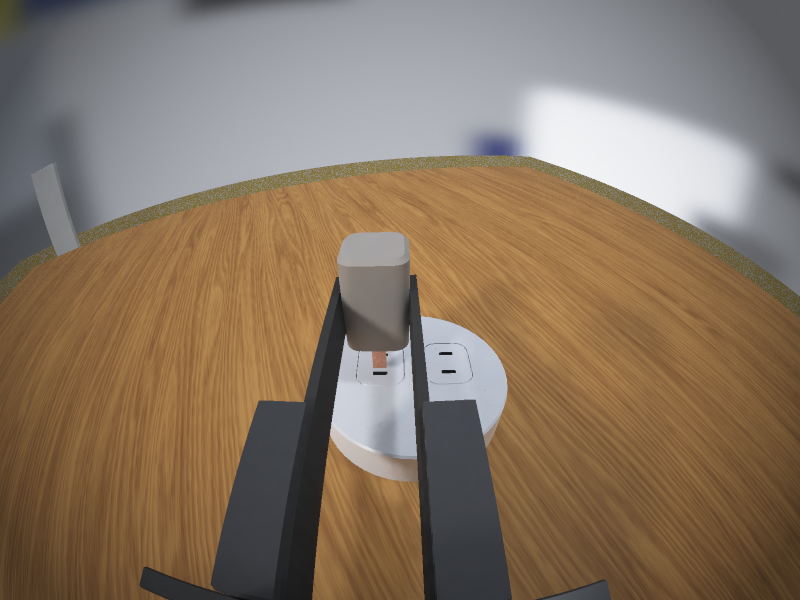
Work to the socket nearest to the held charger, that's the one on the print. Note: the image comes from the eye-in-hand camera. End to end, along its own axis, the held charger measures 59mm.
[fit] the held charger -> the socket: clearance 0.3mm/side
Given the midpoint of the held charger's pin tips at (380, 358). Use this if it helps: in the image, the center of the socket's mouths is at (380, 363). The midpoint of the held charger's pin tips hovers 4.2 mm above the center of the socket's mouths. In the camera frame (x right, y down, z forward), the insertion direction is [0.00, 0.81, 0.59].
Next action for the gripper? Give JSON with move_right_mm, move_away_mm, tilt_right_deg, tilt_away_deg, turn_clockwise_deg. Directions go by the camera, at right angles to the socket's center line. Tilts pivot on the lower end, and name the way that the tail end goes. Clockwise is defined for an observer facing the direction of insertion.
{"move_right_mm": 0.0, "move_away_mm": 0.3, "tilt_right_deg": 0, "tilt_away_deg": 0, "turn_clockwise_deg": 0}
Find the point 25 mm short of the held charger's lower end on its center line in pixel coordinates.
(377, 316)
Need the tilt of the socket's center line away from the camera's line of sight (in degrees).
45
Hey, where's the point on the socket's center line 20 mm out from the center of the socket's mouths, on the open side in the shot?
(378, 332)
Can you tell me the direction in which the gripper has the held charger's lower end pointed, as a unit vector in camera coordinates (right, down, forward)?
[0.00, 0.81, 0.59]
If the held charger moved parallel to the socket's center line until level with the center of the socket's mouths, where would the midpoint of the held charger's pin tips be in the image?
(380, 364)
